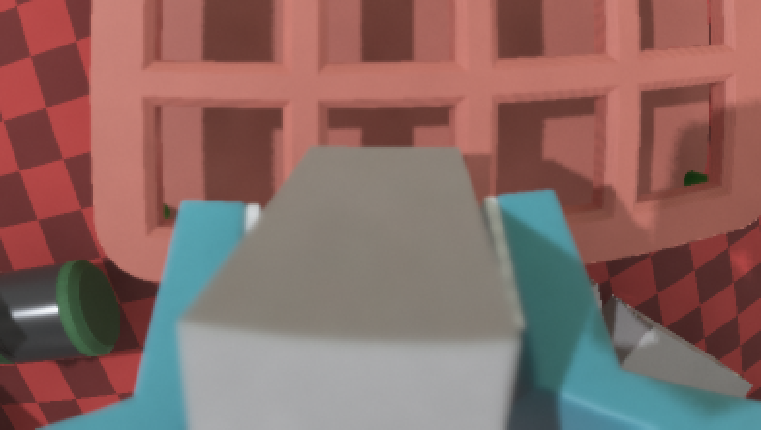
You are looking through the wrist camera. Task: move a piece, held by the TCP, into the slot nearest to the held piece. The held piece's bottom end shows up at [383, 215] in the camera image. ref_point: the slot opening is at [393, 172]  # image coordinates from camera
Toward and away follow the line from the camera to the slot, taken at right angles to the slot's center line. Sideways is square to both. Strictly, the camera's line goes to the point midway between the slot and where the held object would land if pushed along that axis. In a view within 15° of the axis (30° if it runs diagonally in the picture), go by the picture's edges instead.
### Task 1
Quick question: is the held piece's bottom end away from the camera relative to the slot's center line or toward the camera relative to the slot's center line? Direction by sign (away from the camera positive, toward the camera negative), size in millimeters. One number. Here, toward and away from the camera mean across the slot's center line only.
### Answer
2
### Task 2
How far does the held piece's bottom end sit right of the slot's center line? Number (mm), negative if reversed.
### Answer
-5
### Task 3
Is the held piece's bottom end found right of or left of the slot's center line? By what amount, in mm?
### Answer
Left, 5 mm
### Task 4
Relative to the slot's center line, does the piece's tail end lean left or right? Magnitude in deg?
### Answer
Left, 10°
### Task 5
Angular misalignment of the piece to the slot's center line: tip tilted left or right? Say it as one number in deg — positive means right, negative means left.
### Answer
10
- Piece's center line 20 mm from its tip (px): [375, 270]
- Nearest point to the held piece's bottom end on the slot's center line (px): [406, 191]
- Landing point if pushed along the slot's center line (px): [373, 192]
